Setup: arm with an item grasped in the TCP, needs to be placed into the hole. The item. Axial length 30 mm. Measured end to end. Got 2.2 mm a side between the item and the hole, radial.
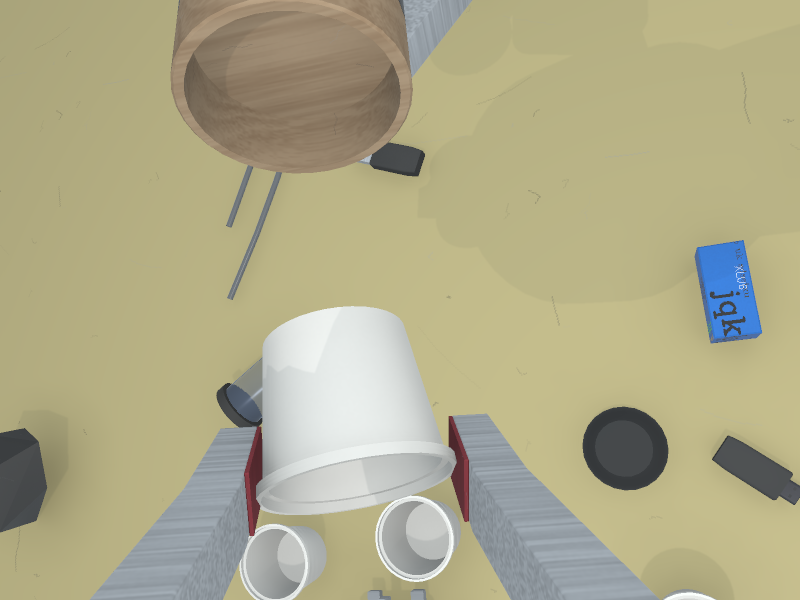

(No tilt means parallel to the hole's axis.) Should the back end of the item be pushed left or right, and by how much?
Left, 6.8°

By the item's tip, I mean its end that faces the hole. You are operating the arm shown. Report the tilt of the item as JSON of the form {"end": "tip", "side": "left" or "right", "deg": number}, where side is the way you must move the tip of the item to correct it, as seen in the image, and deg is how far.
{"end": "tip", "side": "right", "deg": 6.8}

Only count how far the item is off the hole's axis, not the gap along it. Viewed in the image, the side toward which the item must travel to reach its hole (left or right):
Left

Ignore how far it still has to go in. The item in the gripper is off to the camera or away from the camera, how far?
Away from the camera, 46.7 mm.

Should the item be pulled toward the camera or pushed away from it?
pulled
